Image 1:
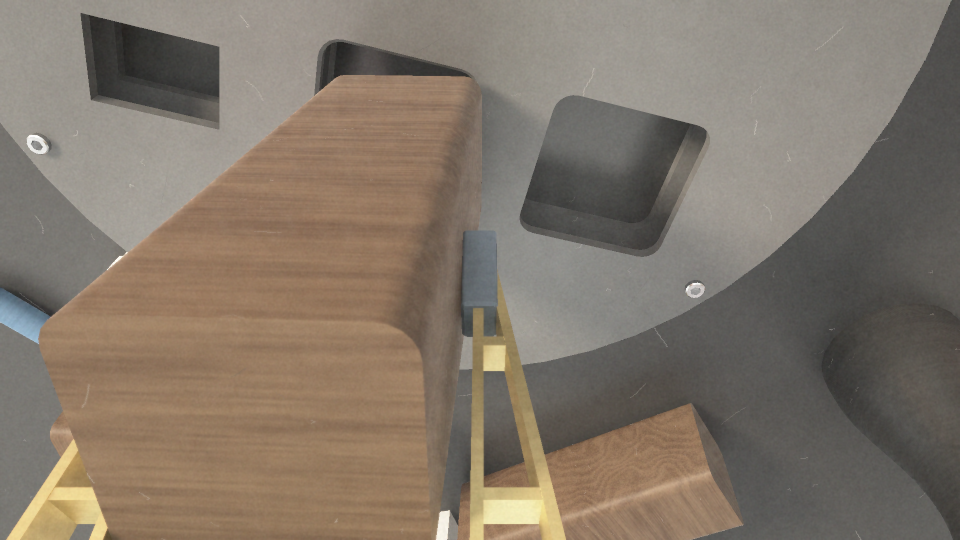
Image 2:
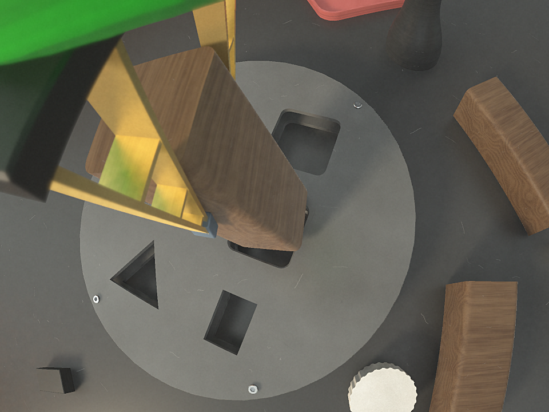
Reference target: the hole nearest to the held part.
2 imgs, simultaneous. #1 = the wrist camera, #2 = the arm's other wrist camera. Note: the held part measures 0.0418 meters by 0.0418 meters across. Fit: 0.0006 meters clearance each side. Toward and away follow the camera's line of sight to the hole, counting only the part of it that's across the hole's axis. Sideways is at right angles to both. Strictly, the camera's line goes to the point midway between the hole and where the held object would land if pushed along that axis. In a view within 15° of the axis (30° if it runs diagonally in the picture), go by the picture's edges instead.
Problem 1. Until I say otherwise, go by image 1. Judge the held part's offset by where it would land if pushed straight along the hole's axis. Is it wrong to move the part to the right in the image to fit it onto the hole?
Yes

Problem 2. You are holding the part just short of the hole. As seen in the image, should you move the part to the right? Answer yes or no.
No

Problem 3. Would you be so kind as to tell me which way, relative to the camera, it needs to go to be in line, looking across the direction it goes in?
Toward the camera

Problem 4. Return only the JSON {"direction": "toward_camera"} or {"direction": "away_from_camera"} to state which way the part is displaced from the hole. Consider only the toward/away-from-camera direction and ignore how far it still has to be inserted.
{"direction": "away_from_camera"}

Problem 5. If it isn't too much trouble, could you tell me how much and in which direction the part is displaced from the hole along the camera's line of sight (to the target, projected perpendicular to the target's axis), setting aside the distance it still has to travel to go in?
1 mm away from the camera

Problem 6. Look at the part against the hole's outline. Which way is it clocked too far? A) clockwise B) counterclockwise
B

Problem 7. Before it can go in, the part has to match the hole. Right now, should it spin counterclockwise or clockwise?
clockwise

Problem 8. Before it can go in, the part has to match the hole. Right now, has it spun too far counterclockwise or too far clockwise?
counterclockwise

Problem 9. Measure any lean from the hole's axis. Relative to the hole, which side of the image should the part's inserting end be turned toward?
Left

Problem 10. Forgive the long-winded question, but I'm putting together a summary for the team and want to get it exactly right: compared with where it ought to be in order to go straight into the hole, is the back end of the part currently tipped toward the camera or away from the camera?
Toward

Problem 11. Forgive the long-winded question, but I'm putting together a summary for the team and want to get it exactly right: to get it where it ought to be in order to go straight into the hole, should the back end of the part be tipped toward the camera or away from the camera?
Away

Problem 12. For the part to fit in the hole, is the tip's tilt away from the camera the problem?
Yes
